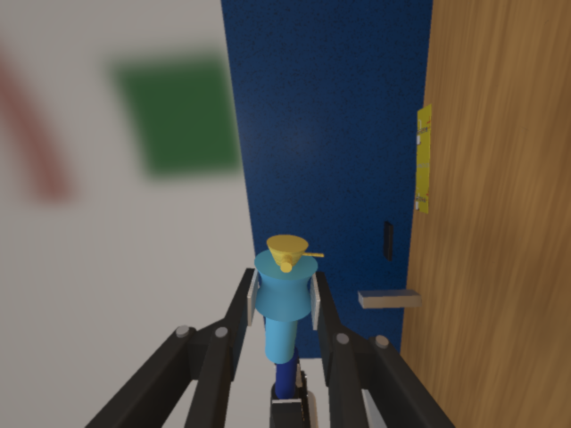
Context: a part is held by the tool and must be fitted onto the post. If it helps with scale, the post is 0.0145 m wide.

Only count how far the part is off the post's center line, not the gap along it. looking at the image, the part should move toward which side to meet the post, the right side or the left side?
the right side
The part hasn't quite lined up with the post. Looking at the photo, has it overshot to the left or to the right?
It has overshot to the left.
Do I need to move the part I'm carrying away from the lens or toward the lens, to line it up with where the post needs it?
I need to move it away from the lens.
